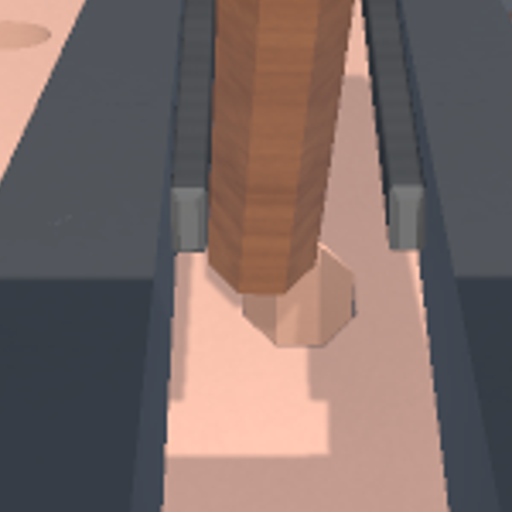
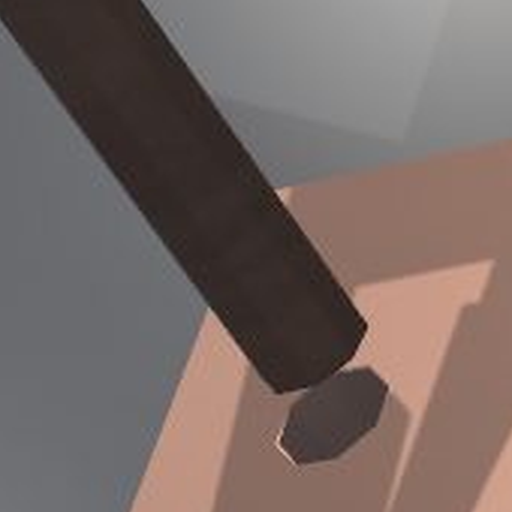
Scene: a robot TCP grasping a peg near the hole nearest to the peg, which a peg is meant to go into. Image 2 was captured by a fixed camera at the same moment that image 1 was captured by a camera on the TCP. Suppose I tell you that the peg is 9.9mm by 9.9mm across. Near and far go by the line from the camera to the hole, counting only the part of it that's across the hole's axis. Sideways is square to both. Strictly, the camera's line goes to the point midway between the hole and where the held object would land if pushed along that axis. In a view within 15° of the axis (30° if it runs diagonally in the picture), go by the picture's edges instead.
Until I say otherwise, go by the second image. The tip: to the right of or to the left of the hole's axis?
right
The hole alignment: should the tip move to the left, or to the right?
left
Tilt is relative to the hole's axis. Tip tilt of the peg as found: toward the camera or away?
As found, the tip is tilted 8° toward the camera.
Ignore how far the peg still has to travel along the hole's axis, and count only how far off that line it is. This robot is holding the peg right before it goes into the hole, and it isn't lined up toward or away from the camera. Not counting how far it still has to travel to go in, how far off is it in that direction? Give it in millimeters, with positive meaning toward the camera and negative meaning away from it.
+2.6 mm
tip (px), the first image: (261, 244)
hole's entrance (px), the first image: (299, 293)
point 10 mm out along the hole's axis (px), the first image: (299, 234)
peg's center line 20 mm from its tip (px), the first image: (270, 142)
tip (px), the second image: (317, 355)
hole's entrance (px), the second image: (332, 415)
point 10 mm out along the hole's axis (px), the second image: (271, 343)
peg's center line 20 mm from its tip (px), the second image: (192, 180)
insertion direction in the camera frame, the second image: [0.41, 0.62, 0.67]
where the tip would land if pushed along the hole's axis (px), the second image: (364, 411)
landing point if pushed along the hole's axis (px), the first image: (262, 290)
